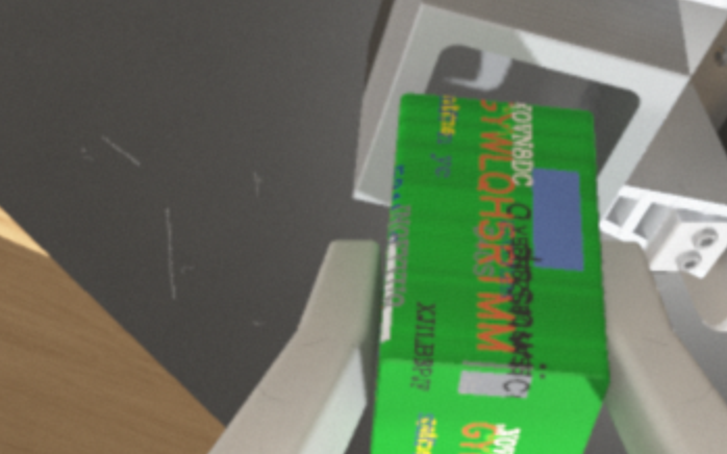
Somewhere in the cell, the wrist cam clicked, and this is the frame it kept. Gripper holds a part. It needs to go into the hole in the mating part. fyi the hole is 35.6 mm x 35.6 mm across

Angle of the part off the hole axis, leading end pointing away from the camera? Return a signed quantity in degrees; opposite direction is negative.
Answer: -1
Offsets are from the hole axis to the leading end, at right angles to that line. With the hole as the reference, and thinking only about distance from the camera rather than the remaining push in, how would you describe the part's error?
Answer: Further from the camera than the target
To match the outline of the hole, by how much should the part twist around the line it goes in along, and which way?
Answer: Clockwise, 11°.
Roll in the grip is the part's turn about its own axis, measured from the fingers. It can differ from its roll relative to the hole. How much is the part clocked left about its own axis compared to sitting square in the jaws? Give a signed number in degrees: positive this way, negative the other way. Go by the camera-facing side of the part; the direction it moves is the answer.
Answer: -7
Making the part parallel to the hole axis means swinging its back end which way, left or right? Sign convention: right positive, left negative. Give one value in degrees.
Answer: 0
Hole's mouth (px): (511, 142)
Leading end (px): (486, 167)
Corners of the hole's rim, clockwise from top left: (444, 40), (647, 94), (568, 227), (388, 186)
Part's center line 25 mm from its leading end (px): (484, 278)
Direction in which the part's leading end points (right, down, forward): [0.01, -0.80, 0.60]
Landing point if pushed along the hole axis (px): (486, 155)
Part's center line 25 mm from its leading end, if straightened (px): (485, 277)
